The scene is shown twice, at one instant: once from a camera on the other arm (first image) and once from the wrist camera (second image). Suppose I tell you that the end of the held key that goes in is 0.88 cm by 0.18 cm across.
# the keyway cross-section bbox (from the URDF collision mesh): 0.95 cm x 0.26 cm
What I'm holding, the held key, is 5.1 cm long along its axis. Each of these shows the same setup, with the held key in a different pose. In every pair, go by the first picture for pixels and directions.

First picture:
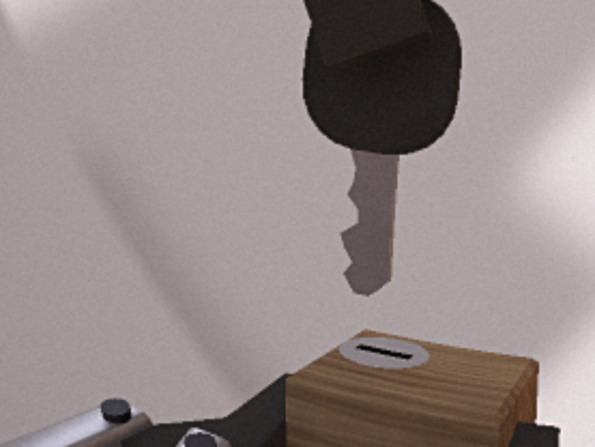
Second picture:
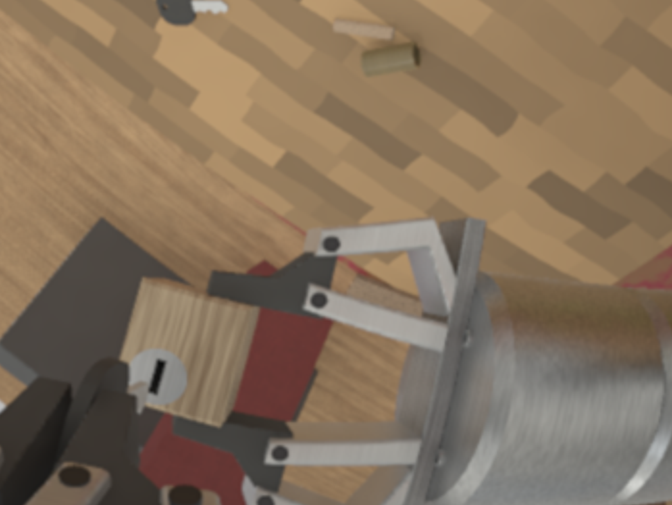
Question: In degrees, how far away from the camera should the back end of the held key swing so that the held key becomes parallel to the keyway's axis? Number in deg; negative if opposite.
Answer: 0
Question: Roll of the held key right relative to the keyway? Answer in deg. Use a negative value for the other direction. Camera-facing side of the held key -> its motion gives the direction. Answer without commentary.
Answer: 0
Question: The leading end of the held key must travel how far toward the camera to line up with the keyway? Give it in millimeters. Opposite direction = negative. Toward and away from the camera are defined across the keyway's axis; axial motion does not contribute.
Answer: 2

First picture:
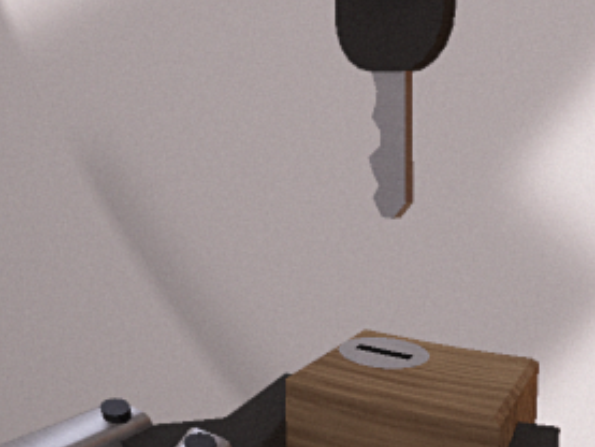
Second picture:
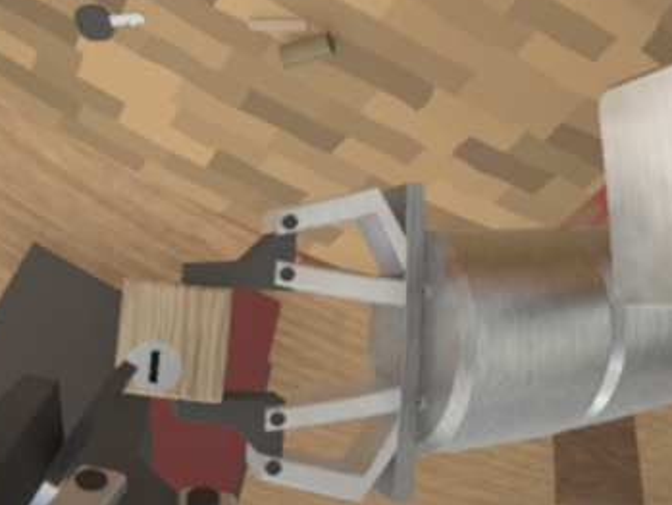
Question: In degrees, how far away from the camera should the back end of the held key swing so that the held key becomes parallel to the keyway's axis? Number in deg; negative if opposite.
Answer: -2
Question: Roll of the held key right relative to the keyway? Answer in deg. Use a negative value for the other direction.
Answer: -25
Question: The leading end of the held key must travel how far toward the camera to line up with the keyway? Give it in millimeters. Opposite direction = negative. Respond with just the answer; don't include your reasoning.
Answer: 3
